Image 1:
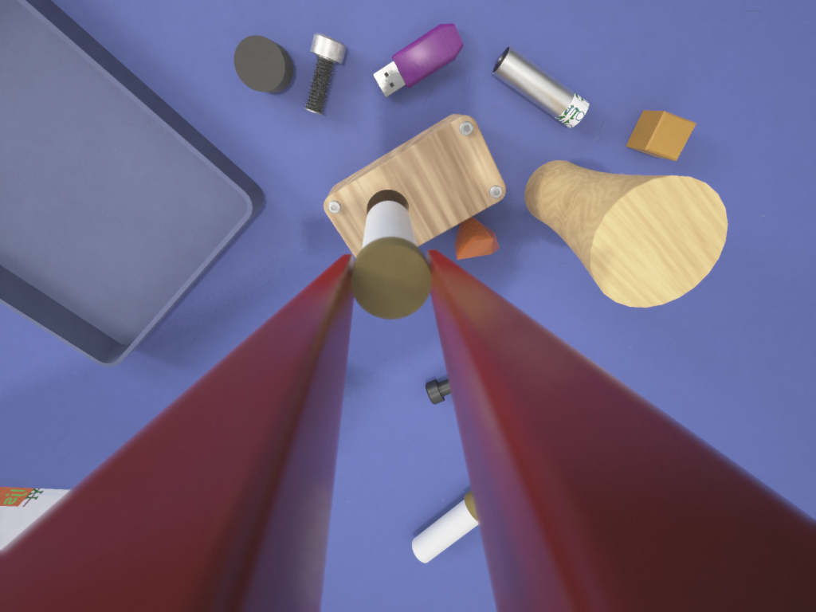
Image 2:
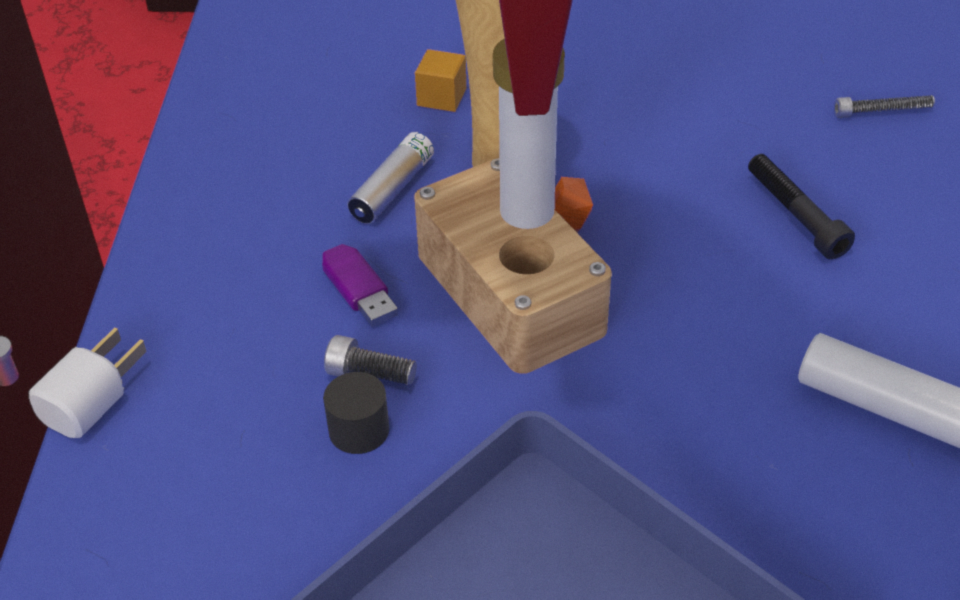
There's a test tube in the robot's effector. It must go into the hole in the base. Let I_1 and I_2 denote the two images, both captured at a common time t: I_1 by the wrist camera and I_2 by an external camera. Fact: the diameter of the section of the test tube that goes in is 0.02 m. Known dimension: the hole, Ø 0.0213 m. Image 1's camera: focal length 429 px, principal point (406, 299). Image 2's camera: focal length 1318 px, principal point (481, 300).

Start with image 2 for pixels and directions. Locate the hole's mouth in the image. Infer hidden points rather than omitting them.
(526, 254)

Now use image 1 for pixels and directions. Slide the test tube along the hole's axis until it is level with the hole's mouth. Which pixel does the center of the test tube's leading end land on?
(388, 211)

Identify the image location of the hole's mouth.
(388, 211)

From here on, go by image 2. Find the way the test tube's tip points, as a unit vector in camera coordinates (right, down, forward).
[0.02, 0.70, 0.72]

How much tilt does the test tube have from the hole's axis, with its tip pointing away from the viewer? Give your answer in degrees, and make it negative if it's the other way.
0.0

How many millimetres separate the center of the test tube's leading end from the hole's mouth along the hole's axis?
22.0 mm

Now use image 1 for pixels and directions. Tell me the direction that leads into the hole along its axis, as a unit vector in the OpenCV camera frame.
[-0.05, -0.42, 0.91]

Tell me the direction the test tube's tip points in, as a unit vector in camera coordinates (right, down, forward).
[-0.05, -0.42, 0.91]

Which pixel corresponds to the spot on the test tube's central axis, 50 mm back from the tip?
(390, 260)

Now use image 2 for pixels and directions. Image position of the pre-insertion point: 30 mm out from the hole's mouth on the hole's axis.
(527, 195)

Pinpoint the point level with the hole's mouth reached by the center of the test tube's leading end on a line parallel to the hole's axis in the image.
(526, 254)

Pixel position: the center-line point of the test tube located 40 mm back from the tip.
(528, 127)

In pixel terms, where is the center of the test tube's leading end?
(527, 212)

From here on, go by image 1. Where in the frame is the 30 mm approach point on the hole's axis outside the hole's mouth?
(388, 227)

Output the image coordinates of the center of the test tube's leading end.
(388, 222)
